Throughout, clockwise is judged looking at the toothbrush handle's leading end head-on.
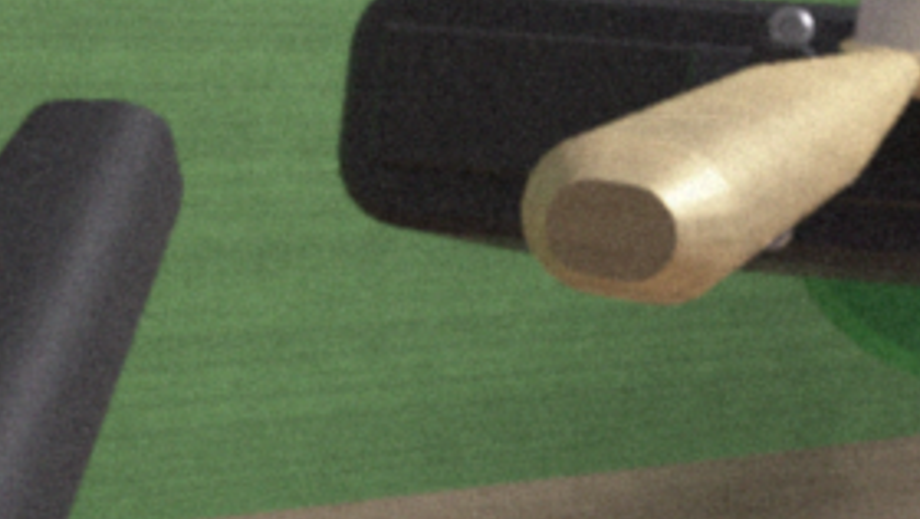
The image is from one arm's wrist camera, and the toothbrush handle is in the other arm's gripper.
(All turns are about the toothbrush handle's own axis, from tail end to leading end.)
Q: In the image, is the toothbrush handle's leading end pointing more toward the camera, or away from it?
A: Toward
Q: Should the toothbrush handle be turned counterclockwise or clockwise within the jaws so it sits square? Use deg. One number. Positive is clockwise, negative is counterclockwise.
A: -5
